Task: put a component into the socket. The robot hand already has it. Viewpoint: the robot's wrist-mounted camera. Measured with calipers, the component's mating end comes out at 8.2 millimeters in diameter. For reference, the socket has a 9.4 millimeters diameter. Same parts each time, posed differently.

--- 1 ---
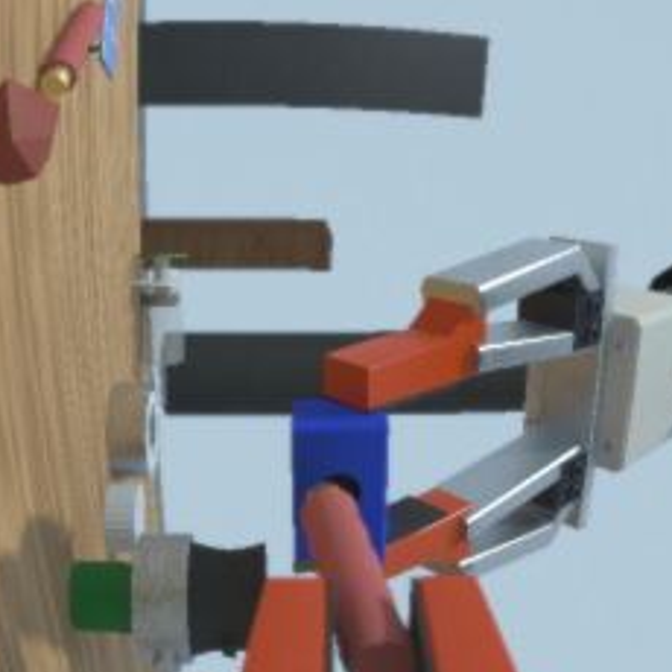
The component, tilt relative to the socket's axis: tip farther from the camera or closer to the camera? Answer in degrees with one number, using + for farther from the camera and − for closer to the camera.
-1
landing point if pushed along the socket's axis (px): [323, 493]
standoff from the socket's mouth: 3 mm

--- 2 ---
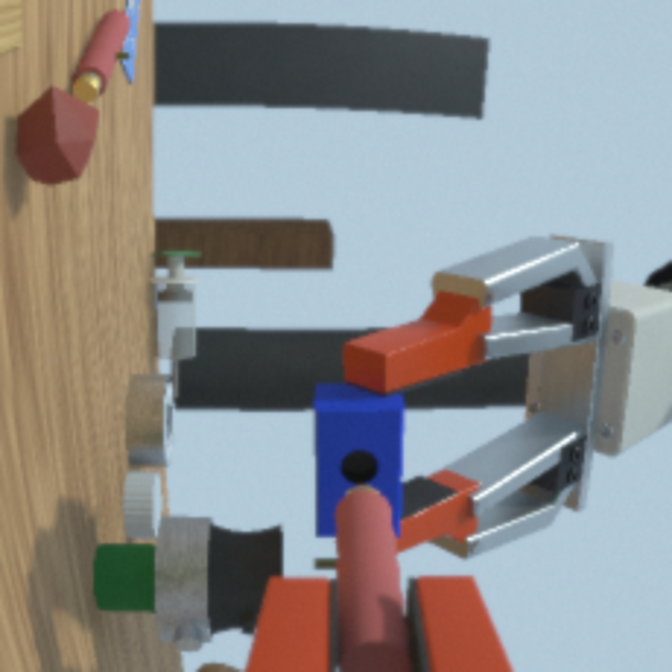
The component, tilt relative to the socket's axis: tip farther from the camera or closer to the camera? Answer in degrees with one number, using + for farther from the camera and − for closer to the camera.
0
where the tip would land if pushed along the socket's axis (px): [359, 467]
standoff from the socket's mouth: 18 mm

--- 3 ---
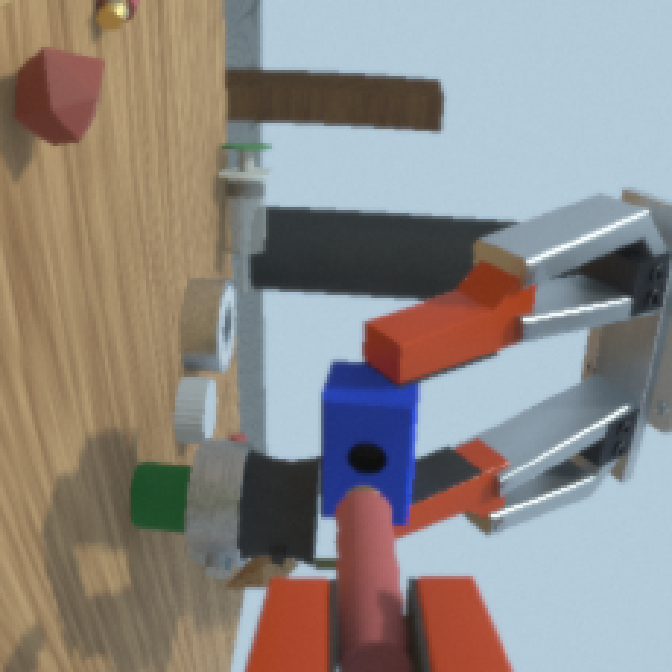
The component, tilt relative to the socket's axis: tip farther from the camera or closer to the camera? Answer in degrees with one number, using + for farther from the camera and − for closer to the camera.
13
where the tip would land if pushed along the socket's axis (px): [368, 469]
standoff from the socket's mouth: 12 mm

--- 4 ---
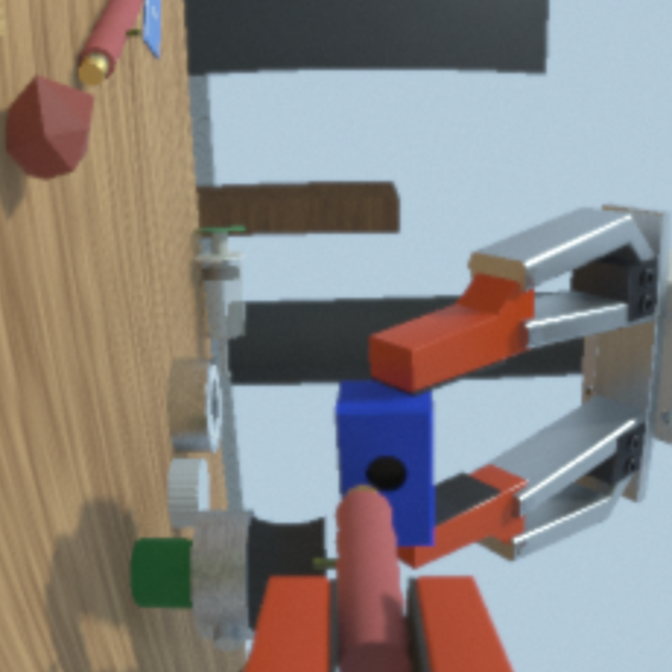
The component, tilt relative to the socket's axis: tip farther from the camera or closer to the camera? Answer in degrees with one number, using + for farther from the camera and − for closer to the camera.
3
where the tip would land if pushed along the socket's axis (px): [363, 492]
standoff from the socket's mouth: 4 mm

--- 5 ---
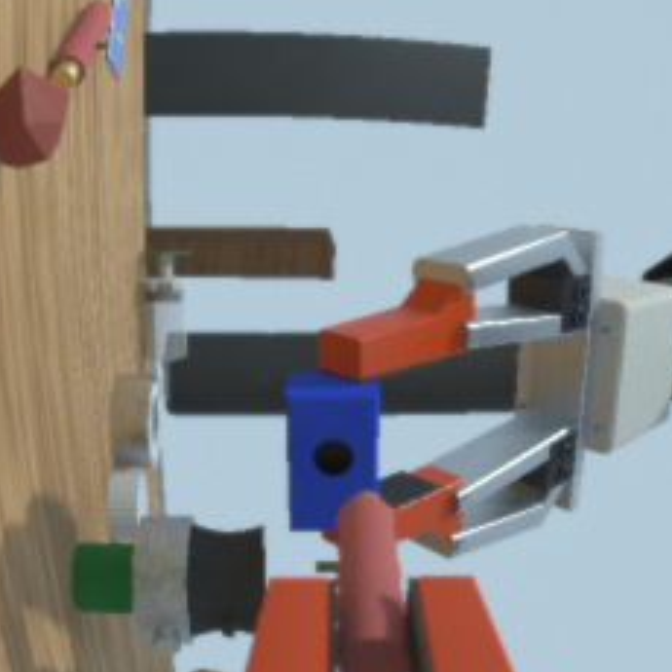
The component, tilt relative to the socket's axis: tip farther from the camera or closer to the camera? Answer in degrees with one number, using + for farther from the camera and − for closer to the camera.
1
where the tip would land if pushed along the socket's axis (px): [363, 485]
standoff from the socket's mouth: 12 mm

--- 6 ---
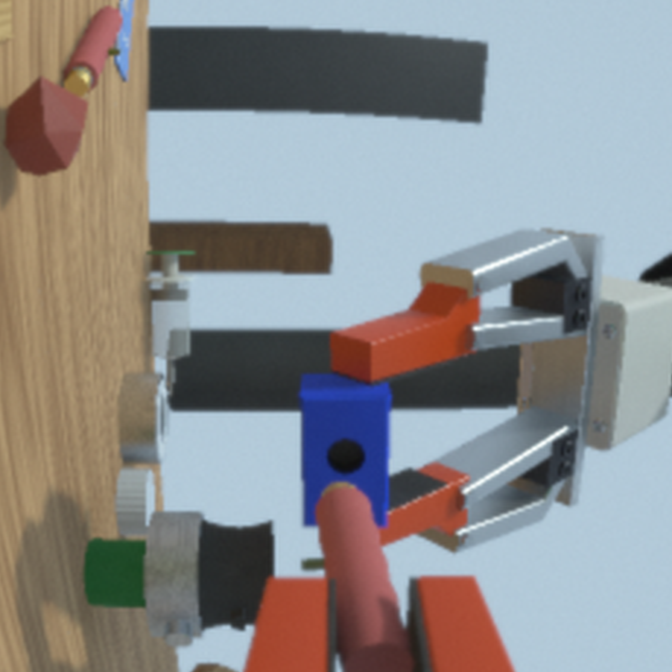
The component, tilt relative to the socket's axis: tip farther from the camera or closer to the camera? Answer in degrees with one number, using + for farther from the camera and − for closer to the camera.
-2
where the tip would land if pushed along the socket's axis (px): [339, 463]
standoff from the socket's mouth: 18 mm

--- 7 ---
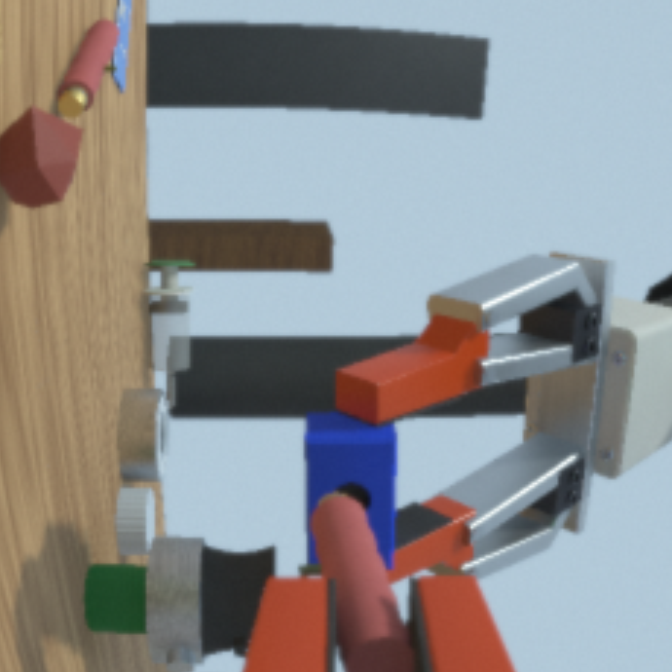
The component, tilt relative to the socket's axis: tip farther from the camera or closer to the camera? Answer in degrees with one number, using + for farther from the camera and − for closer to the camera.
2
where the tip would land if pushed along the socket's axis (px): [334, 488]
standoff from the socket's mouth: 10 mm

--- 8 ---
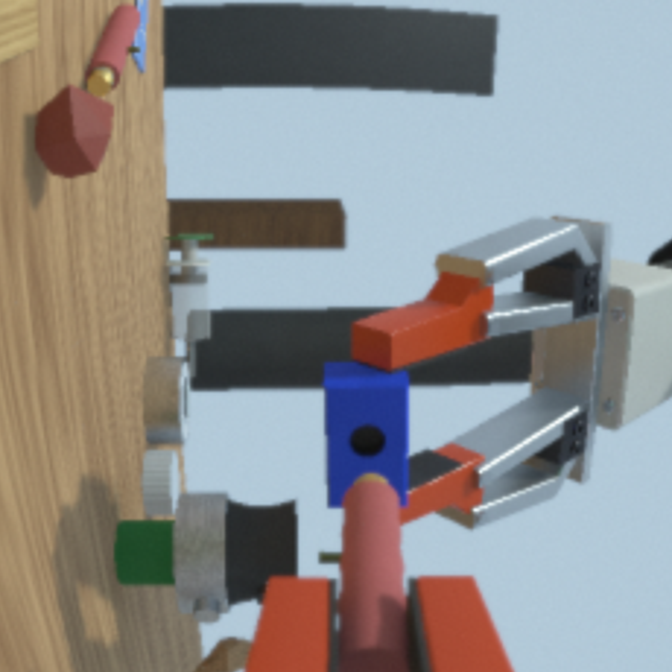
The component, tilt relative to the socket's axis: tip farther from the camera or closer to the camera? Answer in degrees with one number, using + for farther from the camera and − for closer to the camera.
-2
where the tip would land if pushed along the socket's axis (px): [367, 435]
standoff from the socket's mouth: 29 mm
